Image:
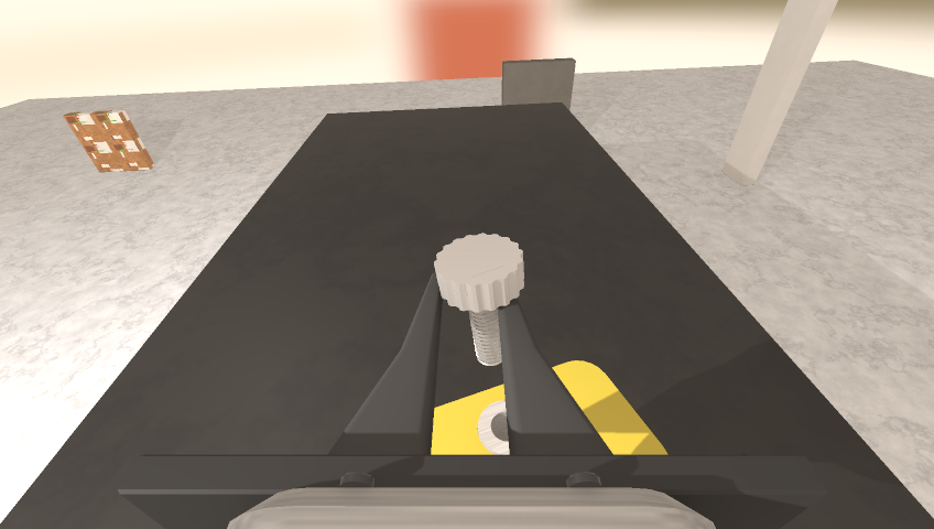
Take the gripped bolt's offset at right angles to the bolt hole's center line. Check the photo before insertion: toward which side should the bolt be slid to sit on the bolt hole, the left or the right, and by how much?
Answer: The right, 5.9 mm
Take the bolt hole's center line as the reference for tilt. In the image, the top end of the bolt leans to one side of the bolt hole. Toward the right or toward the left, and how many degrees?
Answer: Toward the left, 5.4°
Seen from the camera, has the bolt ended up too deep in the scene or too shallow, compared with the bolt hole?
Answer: Too deep
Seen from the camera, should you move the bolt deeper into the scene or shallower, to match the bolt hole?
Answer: Shallower
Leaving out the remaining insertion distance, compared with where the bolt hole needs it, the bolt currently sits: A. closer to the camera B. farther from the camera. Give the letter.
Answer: B
